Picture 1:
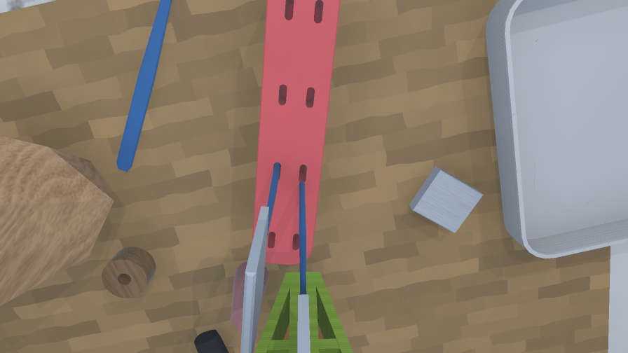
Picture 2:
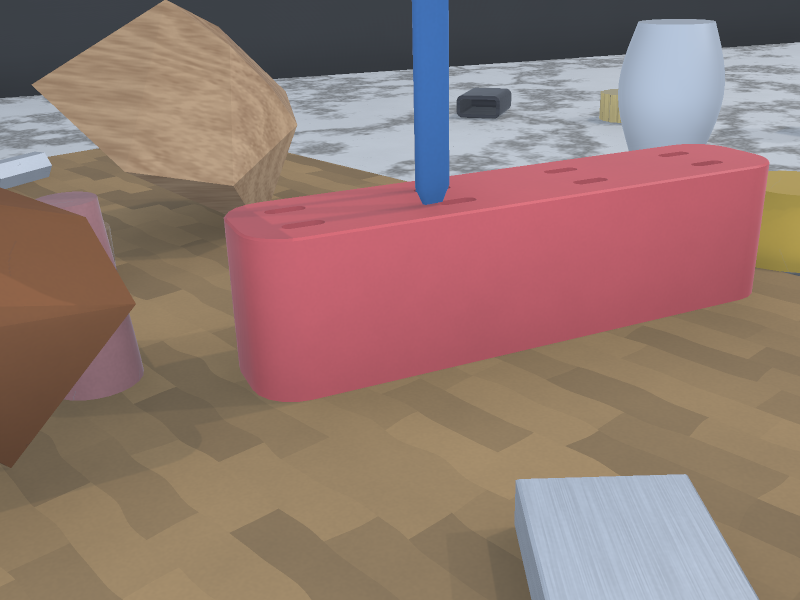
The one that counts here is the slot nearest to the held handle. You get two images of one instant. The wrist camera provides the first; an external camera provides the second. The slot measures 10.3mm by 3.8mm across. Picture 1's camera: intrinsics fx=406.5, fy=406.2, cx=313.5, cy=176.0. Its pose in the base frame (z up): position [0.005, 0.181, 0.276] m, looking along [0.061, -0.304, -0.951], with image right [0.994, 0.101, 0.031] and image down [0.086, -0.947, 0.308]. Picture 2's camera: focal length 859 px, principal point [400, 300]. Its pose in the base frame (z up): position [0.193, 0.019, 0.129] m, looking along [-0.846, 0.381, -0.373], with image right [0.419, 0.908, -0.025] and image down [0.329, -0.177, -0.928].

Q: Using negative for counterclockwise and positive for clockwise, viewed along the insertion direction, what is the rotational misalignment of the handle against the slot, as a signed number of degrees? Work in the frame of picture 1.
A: -6°
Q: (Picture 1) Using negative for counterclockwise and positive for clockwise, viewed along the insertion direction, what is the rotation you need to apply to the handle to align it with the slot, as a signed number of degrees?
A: +6°
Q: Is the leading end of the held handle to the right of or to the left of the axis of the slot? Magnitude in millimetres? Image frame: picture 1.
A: 0.4 mm left
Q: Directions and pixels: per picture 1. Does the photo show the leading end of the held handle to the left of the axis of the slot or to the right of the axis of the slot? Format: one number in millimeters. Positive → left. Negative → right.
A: 0.4
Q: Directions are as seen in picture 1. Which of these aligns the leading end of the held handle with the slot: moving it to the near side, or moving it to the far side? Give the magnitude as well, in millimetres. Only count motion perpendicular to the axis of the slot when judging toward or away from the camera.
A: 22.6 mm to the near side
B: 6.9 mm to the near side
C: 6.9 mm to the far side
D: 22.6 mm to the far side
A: B
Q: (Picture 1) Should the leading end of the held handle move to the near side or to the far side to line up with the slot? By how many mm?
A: 6.9 mm to the near side
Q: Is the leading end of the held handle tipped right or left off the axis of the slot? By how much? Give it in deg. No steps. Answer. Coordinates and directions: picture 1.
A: 0°
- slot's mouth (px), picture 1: [302, 173]
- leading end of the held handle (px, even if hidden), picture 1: [302, 186]
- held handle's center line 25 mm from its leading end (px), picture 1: [302, 204]
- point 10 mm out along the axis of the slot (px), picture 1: [302, 179]
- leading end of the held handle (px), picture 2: [432, 202]
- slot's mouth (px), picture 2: [457, 201]
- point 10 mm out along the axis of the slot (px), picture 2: [457, 160]
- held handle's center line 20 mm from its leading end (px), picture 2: [431, 119]
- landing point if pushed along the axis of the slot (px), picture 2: [432, 205]
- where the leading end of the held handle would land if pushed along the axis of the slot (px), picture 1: [302, 186]
